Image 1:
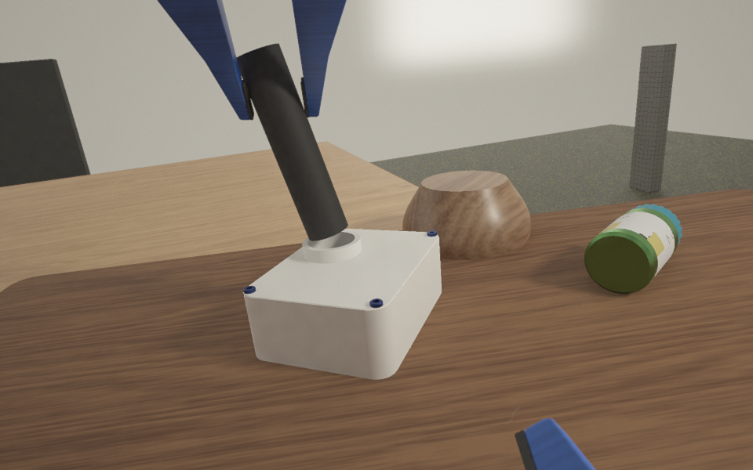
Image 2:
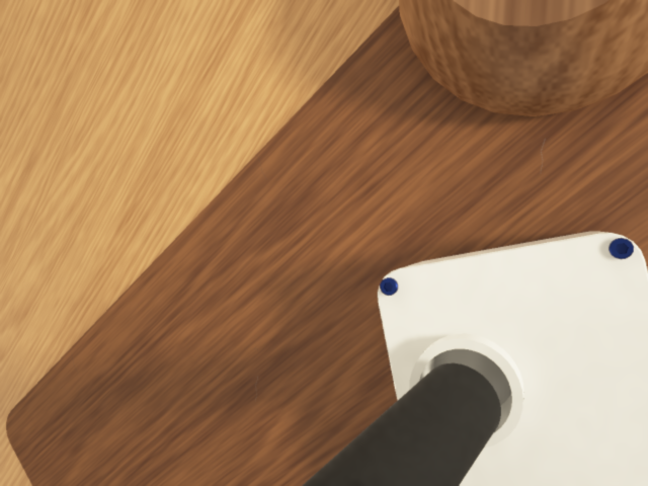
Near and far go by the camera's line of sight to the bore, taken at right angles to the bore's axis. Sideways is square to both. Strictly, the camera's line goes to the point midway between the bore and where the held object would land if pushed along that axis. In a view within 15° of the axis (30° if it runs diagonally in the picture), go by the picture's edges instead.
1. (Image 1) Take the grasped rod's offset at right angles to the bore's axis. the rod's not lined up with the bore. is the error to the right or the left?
to the left
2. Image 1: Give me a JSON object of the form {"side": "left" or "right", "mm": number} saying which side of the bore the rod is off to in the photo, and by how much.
{"side": "left", "mm": 1.0}
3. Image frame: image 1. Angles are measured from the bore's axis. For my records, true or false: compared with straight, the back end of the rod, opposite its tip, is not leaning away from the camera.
False
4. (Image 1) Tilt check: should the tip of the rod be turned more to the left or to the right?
left
